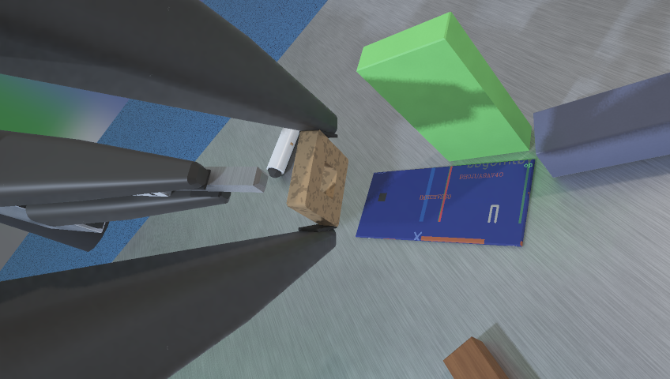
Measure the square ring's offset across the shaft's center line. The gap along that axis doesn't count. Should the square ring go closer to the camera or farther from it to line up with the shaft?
Closer
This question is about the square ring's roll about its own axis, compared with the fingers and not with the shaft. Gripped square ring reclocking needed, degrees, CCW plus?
+20°
